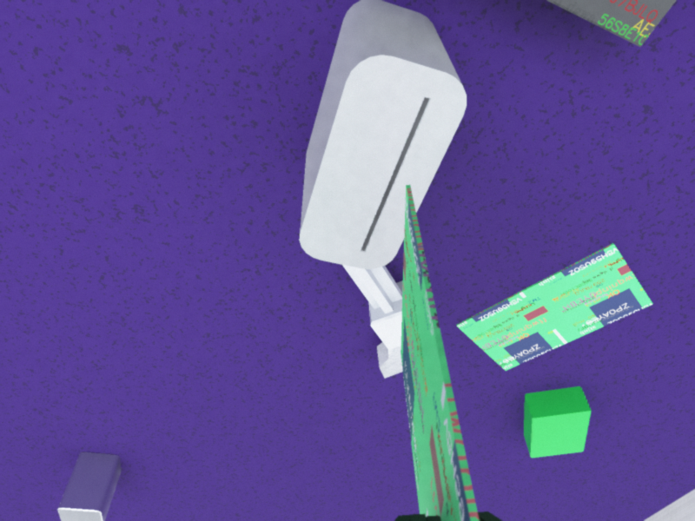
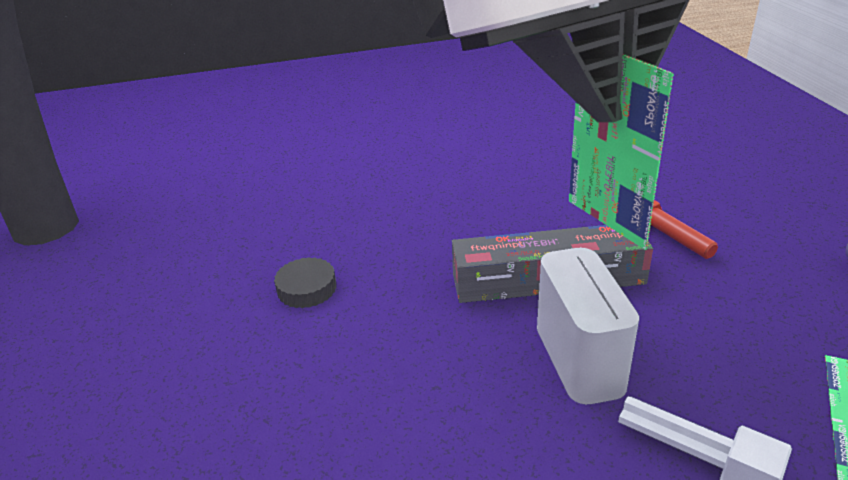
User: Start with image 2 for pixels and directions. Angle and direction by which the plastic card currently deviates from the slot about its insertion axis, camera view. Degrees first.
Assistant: 19.7° counterclockwise
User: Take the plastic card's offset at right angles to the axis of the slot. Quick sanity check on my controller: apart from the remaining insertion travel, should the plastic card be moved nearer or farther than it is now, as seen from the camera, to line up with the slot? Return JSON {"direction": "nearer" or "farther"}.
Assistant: {"direction": "farther"}
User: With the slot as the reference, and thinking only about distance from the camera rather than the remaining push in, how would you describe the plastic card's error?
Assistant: Closer to the camera than the target
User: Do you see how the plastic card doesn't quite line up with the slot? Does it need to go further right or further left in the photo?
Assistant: It needs to go further left.
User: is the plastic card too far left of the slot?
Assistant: no
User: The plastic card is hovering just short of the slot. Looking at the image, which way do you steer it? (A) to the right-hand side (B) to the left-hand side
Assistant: B
